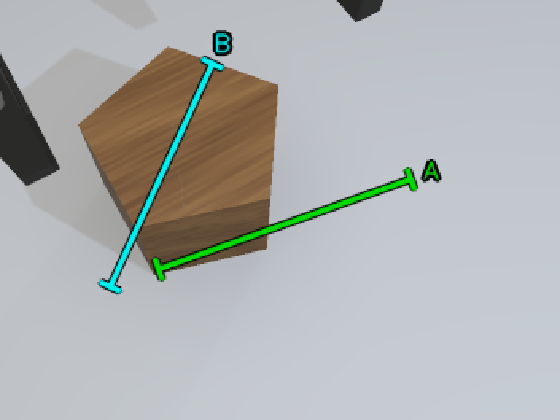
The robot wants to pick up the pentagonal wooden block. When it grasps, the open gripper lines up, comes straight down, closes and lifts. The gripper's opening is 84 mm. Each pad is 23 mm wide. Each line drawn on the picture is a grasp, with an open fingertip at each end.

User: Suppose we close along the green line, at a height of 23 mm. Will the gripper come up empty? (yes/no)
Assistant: yes
